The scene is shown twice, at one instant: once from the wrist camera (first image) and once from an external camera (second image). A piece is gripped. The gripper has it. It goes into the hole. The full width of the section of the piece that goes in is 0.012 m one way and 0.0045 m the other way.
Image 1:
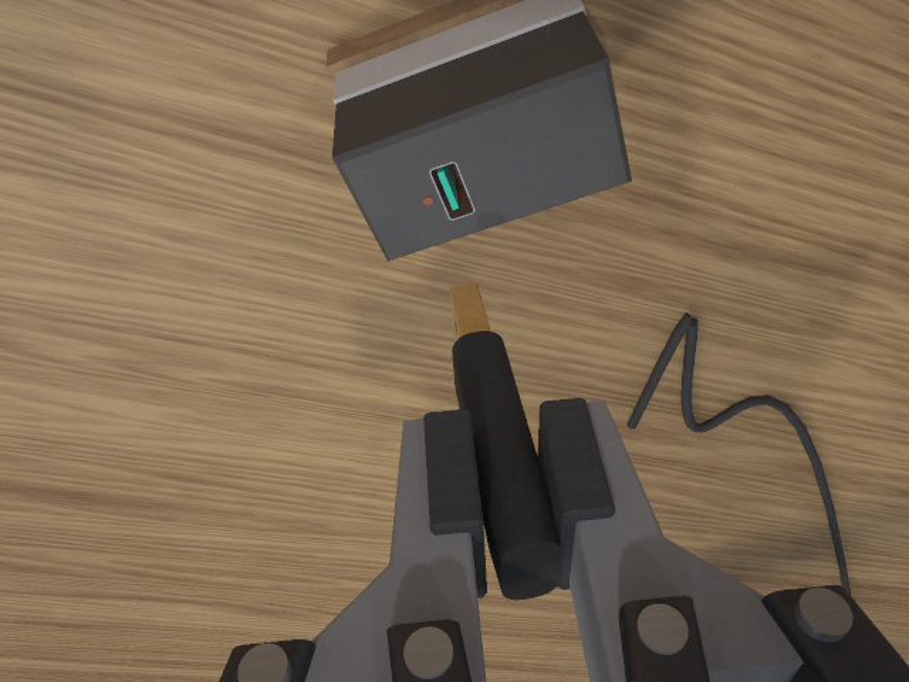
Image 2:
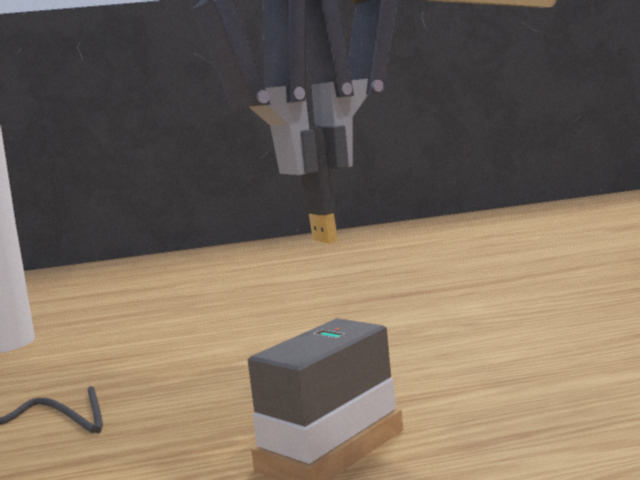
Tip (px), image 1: (465, 312)
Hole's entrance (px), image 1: (452, 191)
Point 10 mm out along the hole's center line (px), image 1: (456, 220)
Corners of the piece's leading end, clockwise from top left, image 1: (449, 285), (477, 281), (480, 337), (453, 341)
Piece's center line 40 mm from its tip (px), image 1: (518, 524)
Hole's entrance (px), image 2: (329, 333)
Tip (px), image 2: (325, 240)
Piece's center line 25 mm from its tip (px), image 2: (315, 180)
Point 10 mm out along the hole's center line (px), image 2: (326, 310)
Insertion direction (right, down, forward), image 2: [0.10, 0.98, 0.19]
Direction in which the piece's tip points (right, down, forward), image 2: [0.15, 0.96, 0.24]
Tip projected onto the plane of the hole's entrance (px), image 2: (335, 334)
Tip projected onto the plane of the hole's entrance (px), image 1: (447, 178)
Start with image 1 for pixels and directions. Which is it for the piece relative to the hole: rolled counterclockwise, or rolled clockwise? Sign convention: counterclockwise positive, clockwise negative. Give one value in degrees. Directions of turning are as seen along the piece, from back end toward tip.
-15.7
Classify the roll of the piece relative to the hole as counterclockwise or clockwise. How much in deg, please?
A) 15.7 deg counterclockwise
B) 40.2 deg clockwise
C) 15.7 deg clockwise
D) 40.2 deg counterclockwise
C
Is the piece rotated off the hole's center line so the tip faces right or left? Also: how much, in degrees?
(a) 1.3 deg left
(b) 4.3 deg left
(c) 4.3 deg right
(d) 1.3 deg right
b
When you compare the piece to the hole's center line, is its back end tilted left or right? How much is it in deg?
Right, 4.3 deg
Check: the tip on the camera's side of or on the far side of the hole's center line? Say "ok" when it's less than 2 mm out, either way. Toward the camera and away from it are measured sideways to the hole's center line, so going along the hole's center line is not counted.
Camera's side
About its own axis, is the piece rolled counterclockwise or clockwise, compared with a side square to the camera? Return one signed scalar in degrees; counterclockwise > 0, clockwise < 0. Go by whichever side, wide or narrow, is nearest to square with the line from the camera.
-7.7
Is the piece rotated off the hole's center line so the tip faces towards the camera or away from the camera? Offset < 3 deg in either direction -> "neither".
neither
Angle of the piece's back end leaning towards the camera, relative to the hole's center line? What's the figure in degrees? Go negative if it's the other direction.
1.2
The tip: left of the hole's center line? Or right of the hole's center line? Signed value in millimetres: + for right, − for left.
-1
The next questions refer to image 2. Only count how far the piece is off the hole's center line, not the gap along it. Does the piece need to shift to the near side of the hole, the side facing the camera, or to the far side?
far
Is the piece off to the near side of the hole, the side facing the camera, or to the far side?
near
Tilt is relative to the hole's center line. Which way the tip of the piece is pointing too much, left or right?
It points too much to the right.
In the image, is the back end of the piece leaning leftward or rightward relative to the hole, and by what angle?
Leftward, 2.9°
